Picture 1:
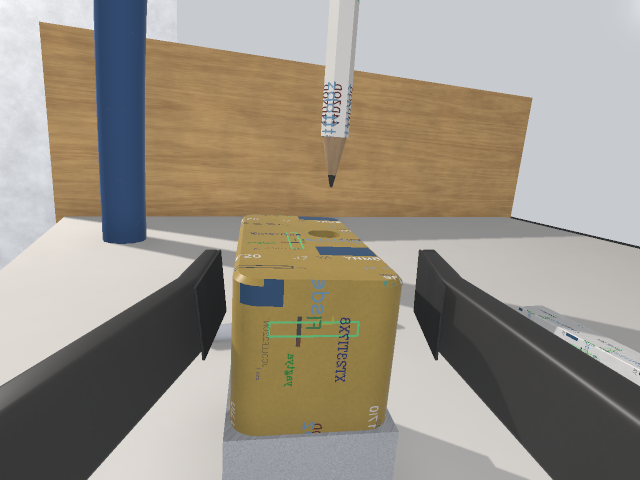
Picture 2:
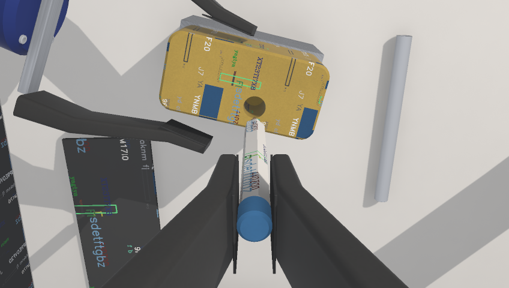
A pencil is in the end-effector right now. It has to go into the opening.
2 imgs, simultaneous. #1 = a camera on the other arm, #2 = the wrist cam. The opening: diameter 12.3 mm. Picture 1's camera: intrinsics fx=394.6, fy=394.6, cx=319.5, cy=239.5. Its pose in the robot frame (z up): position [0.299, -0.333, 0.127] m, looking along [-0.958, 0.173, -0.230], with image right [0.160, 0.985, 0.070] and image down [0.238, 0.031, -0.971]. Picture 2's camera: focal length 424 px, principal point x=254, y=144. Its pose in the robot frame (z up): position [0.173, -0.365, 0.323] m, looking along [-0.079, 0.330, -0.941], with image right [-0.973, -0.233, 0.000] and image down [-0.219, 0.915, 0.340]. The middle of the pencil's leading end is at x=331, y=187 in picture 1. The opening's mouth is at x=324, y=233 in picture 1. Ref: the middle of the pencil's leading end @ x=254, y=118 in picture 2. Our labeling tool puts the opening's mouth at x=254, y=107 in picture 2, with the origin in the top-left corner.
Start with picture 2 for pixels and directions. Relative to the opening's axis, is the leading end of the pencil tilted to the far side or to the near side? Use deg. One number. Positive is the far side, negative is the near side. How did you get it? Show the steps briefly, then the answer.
Leading end at x=254, y=118
50 mm back along its center line: x=254, y=152
If it were straight, that would be at x=254, y=153
The difference has a component of 0.4 px to the near side
At about 2.32 px/mm, that's 0.4 / 2.32 = 0.2 mm
Its back end leans asin(0.2 / 50) = 0° that way
So: 0
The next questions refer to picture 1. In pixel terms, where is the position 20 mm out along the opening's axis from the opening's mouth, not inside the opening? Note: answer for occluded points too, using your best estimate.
x=328, y=179
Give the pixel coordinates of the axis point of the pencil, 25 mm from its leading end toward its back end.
x=336, y=114
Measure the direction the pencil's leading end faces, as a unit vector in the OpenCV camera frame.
[-0.07, 0.97, 0.23]
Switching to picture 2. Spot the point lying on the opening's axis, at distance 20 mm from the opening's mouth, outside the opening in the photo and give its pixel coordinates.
x=254, y=117
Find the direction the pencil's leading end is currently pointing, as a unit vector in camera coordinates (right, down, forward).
[0.00, -0.34, 0.94]
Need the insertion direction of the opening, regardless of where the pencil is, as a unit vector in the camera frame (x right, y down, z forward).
[0.00, -0.34, 0.94]
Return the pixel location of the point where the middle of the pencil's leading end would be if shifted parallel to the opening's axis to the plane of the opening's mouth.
x=254, y=109
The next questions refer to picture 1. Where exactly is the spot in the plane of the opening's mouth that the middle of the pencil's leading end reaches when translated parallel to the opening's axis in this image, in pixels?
x=327, y=233
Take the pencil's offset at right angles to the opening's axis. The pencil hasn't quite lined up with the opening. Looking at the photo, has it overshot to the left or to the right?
It has overshot to the right.
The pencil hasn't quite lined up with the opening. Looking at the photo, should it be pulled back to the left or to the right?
It should be pulled back to the left.
